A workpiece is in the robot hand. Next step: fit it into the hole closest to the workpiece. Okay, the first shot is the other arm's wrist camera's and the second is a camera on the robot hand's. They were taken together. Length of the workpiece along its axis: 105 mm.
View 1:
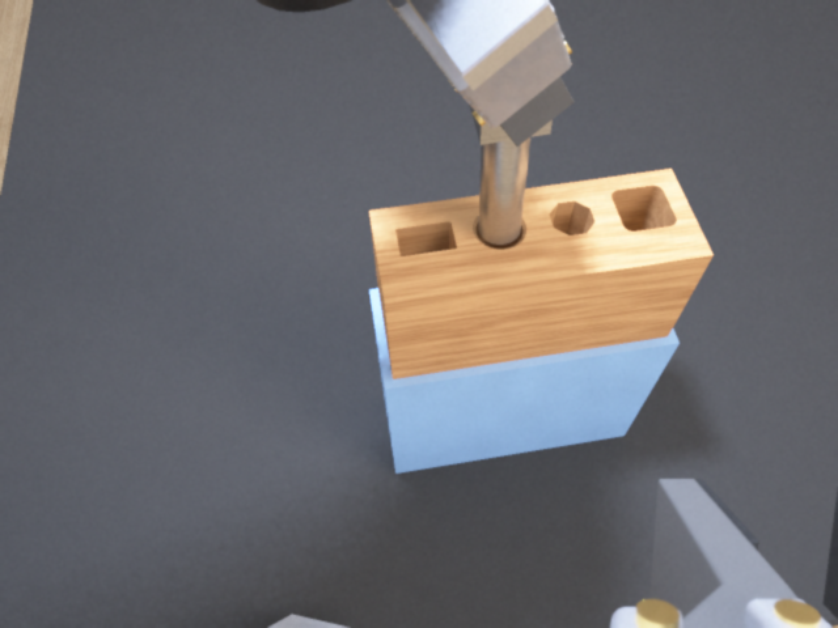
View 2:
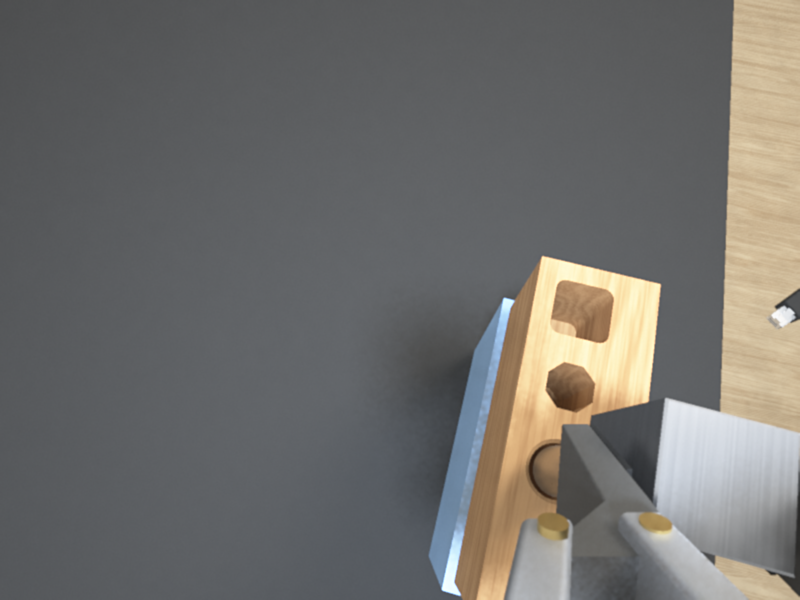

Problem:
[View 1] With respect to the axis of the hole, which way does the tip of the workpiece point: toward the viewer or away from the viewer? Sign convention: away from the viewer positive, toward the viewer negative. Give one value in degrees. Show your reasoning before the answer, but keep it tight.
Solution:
Tip at (499, 227)
50 mm back along its center line: (505, 145)
If it were straight, that would be at (510, 143)
The difference has a component of 2.1 px toward the viewer
At about 1.92 px/mm, that's 2.1 / 1.92 = 1.1 mm
Its tail end leans asin(1.1 / 50) = 1° that way, so its tip points away from the viewer
=> 1
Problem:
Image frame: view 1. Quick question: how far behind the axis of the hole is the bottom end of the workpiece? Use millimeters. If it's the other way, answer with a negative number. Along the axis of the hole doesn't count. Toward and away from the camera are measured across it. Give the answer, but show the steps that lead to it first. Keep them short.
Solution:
View 1: tip at (499, 227), hole at (499, 228)
View 2: tip at (557, 471), hole at (557, 471)
Let g be the gap along the axis, d the offset away from view 1's camera, and s the offset to the right in view 1
s ≈ 0.0 mm
In view 1 it looks 0.3 mm out along the axis: 0.63 g + 0.77 d = 0.3
In view 2 it looks 0.2 mm out along the axis: 0.28 g - 0.76 d + 0.59 s = 0.2
Solving: g = 0.6 mm, d = -0.1 mm
=> -0.1
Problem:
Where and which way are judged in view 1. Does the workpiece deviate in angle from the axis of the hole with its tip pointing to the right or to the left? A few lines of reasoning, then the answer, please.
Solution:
Tip at (499, 227)
50 mm back along its center line: (505, 145)
If it were straight, that would be at (510, 143)
The difference has a component of 4.6 px to the left
At about 2.68 px/mm, that's 4.6 / 2.68 = 1.7 mm
Its tail end leans asin(1.7 / 50) = 2° that way, so its tip points to the right
=> Right
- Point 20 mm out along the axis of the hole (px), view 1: (503, 197)
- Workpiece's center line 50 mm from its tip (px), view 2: (609, 475)
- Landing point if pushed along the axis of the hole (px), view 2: (557, 471)
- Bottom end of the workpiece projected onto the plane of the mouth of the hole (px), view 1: (499, 228)
